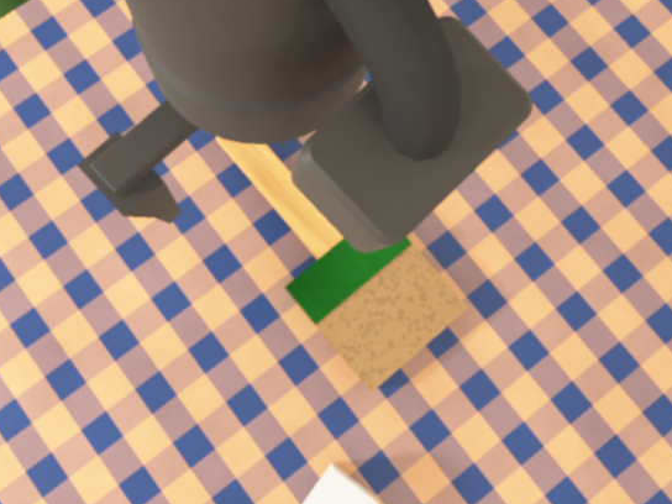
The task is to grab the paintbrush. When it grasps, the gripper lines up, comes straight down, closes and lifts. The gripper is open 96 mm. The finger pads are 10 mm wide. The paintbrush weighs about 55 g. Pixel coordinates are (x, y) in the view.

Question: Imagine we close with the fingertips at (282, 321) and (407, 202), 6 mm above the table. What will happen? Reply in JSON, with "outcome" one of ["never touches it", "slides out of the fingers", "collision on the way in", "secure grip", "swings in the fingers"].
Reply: {"outcome": "secure grip"}
